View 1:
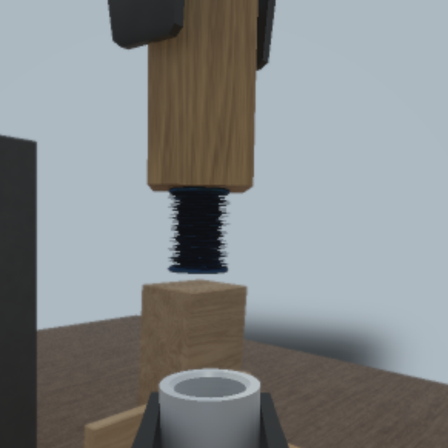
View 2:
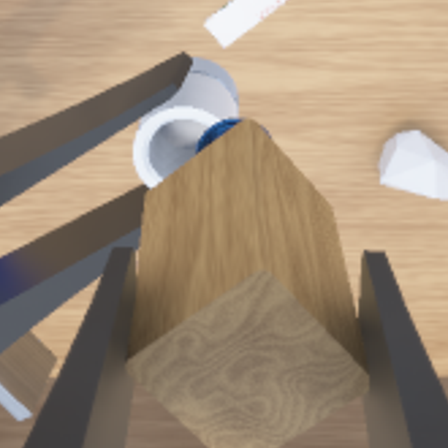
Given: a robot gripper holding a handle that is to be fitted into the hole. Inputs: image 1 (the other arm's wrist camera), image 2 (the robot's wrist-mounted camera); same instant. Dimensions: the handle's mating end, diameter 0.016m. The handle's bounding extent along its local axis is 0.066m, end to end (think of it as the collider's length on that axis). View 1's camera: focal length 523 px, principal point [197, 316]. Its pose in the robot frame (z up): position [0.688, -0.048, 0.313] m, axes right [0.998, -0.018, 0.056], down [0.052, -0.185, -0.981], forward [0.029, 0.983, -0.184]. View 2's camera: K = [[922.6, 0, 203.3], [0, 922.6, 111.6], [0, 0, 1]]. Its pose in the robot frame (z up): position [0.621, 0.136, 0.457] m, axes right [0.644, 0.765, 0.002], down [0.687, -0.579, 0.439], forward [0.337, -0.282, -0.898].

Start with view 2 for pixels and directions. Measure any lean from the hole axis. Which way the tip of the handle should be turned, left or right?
It should be turned to the right.

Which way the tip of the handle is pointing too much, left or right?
It points too much to the left.

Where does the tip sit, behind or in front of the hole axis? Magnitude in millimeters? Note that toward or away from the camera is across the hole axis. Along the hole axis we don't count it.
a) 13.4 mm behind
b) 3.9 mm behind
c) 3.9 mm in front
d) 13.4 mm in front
d

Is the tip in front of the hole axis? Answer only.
yes

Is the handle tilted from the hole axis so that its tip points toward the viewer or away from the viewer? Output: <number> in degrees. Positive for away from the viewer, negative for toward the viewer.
0

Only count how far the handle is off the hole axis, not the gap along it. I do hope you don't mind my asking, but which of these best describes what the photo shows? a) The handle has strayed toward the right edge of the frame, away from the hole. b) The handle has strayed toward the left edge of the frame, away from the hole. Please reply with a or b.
a

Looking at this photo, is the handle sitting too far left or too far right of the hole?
It's sitting too far right.
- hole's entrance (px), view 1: [209, 383]
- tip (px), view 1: [198, 271]
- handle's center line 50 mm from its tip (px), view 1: [201, 63]
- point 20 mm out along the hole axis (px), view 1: [209, 298]
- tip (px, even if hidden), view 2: [236, 152]
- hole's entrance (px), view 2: [184, 155]
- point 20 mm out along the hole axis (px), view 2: [178, 197]
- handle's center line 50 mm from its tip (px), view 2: [245, 303]
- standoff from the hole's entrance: 24.2 mm
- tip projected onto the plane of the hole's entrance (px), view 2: [237, 104]
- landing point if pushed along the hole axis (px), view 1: [199, 363]
